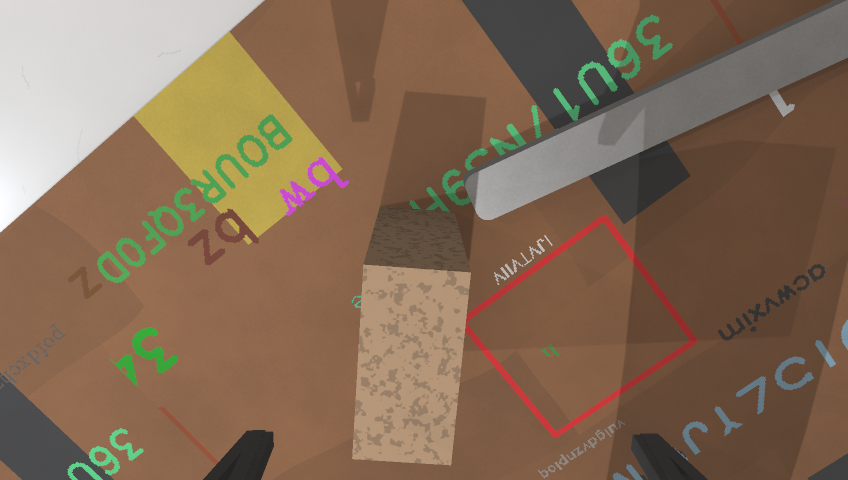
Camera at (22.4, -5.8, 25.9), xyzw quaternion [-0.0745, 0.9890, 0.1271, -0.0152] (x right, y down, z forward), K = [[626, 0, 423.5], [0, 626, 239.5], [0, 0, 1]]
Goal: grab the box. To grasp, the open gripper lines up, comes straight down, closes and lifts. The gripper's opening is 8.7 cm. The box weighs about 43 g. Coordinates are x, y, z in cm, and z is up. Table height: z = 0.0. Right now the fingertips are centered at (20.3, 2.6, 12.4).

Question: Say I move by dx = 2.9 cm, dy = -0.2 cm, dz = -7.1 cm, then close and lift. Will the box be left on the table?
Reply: No

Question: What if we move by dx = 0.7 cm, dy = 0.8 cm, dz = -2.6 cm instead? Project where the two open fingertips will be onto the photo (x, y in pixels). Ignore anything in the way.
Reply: (266, 408) and (569, 411)

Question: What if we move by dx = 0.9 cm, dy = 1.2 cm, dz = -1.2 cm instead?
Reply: (244, 448) and (571, 450)

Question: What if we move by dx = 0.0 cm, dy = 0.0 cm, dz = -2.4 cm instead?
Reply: (292, 390) and (603, 393)

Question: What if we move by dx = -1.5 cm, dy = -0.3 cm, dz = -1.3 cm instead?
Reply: (344, 408) and (673, 411)
